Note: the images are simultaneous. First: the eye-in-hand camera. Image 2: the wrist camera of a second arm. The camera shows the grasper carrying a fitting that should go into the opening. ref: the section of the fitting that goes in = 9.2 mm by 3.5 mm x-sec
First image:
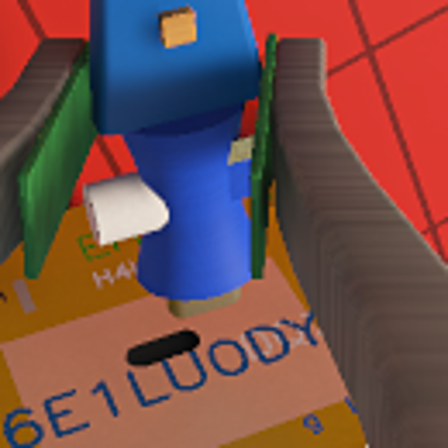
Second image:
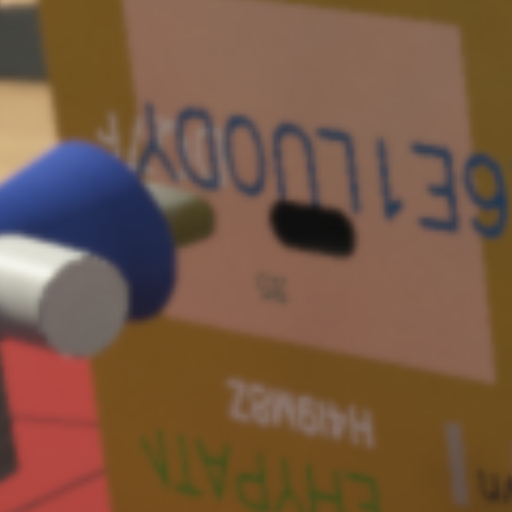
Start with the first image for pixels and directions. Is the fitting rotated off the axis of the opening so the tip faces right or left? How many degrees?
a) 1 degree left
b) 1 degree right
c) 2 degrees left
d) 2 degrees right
d
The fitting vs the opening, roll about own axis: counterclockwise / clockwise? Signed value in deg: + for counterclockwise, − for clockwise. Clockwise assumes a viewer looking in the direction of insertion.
-3
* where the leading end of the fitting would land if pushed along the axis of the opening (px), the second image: (262, 188)
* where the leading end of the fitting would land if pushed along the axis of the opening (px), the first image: (209, 348)
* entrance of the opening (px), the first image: (163, 348)
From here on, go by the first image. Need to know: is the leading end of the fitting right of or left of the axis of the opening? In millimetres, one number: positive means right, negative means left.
6
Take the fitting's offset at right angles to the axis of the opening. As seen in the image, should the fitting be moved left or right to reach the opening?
Left
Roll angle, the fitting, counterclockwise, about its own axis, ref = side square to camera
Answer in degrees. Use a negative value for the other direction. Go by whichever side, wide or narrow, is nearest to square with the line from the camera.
13
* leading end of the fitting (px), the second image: (175, 209)
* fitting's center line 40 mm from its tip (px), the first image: (167, 14)
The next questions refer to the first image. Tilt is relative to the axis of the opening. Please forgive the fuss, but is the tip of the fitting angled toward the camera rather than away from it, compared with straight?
Yes
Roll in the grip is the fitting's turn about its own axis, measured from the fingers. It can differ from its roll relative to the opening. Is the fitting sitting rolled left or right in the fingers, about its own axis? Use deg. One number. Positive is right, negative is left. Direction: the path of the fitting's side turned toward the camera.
22
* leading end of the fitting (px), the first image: (205, 302)
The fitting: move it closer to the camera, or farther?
Farther
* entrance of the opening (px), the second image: (312, 228)
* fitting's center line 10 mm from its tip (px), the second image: (60, 247)
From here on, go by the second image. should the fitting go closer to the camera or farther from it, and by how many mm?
closer to the camera, 4 mm
